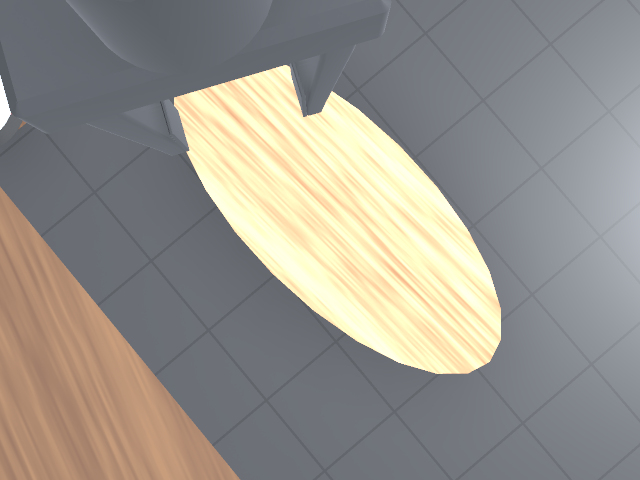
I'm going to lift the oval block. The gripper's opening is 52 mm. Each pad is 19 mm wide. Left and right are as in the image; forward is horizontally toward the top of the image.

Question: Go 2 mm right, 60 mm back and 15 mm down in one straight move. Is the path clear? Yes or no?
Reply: Yes
